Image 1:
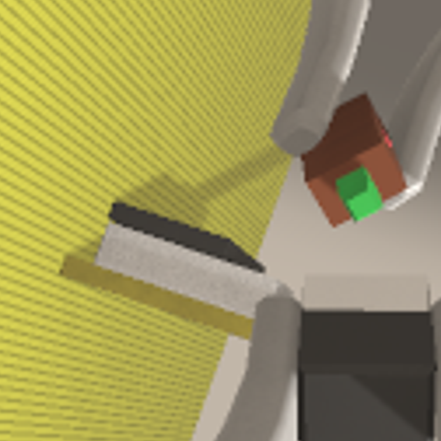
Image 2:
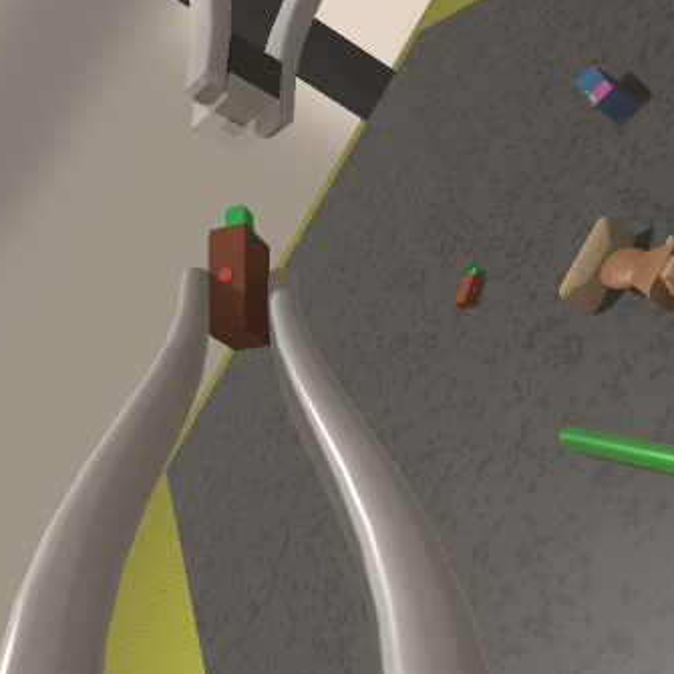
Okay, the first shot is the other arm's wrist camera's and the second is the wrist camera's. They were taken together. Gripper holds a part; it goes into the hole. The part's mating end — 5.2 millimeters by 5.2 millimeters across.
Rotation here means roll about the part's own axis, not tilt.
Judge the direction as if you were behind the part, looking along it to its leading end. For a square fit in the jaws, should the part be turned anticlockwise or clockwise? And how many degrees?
clockwise, 26°
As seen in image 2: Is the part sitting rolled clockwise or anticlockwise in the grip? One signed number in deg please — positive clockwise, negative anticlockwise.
-26
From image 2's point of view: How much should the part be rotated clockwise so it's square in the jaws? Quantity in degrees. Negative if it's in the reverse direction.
26
